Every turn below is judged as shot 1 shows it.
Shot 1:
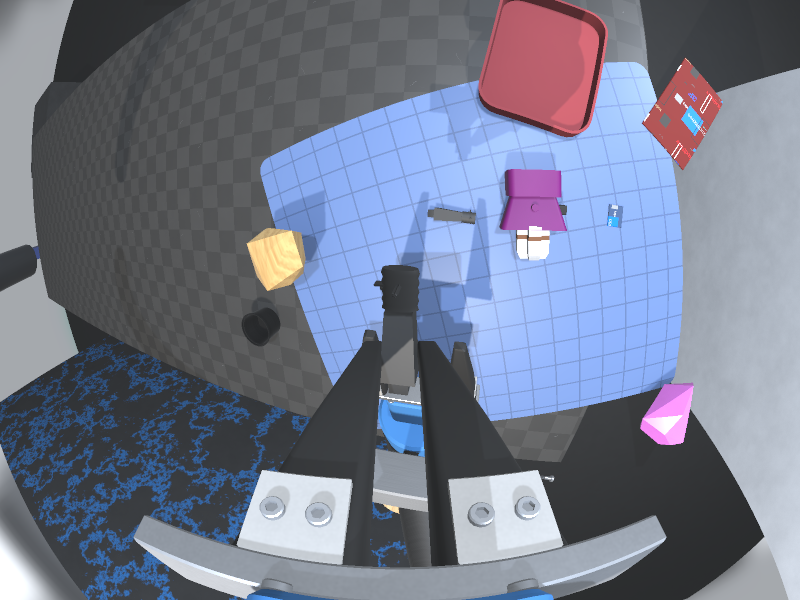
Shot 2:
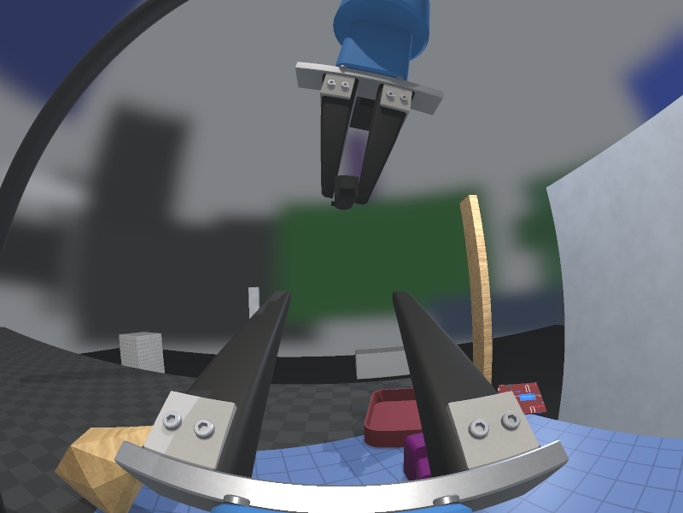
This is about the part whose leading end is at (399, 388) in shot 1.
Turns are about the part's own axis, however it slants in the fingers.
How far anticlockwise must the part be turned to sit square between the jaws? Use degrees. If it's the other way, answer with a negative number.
11
